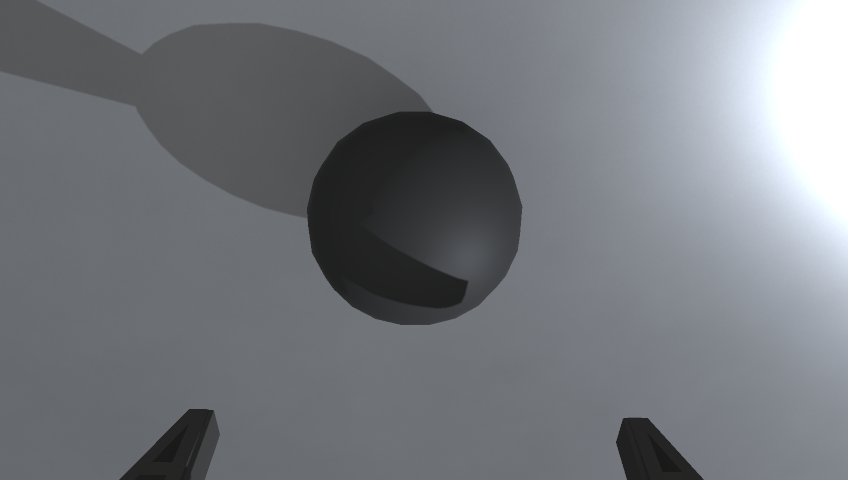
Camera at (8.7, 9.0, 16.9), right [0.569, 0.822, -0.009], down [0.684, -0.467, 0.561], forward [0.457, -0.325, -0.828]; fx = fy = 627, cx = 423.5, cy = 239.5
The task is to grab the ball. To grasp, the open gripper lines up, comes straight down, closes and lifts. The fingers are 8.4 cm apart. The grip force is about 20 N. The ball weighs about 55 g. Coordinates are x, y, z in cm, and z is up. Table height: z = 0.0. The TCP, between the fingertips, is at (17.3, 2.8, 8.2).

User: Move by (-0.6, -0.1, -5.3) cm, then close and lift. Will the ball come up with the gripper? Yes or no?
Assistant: Yes

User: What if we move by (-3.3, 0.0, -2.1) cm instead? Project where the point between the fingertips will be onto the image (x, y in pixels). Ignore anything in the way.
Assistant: (330, 259)

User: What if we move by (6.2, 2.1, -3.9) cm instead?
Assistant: (600, 406)

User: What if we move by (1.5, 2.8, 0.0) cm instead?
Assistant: (569, 415)
